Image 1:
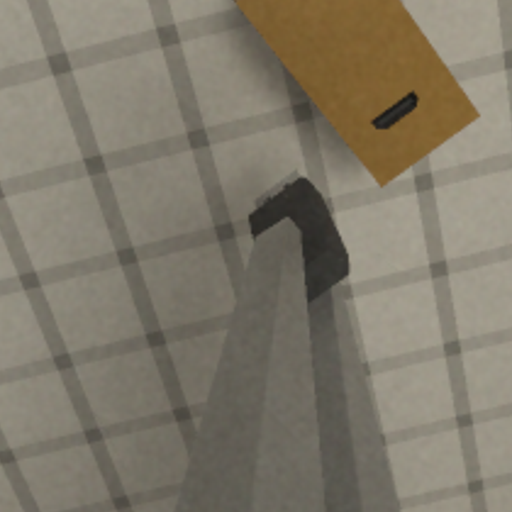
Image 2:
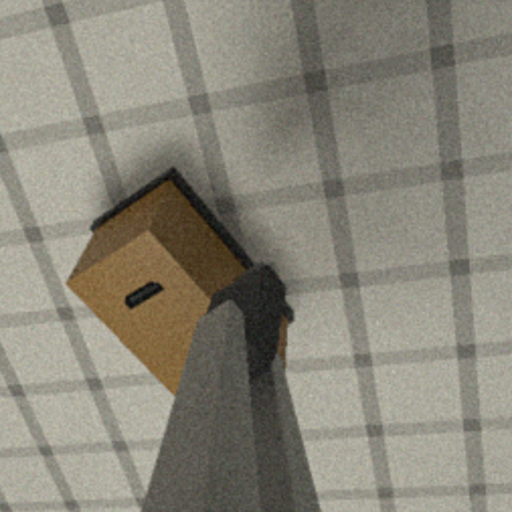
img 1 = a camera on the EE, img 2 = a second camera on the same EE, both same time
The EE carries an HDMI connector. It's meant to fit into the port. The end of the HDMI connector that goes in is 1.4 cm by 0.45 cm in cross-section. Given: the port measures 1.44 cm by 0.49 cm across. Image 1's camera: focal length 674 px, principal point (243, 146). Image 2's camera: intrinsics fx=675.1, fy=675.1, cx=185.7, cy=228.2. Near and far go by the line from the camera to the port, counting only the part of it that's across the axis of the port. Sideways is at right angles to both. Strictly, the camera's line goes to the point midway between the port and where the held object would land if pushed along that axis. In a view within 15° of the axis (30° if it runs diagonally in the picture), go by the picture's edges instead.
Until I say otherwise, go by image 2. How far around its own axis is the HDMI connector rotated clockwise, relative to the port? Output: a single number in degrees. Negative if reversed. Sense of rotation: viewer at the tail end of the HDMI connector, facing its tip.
0
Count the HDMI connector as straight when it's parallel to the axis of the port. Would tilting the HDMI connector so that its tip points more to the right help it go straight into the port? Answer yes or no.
no
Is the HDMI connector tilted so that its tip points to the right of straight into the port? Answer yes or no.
yes
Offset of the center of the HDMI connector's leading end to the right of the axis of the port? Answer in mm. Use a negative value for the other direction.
29
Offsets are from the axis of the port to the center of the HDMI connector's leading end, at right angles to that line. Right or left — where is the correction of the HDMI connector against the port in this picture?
Left
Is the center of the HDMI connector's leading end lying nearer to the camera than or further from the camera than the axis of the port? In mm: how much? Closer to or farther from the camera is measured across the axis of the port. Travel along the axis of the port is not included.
Nearer, 25 mm
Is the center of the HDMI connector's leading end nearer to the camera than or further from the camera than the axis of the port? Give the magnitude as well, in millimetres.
Nearer, 25 mm
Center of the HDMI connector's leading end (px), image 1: (279, 190)
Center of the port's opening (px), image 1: (396, 112)
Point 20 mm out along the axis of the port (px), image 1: (417, 135)
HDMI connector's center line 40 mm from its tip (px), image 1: (308, 275)
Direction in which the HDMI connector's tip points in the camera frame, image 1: [-0.11, -0.40, 0.91]
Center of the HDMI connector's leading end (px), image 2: (253, 275)
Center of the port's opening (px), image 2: (142, 294)
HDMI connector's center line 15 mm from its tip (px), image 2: (245, 304)
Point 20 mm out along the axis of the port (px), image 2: (127, 335)
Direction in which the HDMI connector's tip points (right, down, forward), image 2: [0.21, -0.42, 0.88]
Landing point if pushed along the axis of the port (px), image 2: (256, 252)
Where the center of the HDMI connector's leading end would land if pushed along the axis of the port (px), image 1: (275, 174)
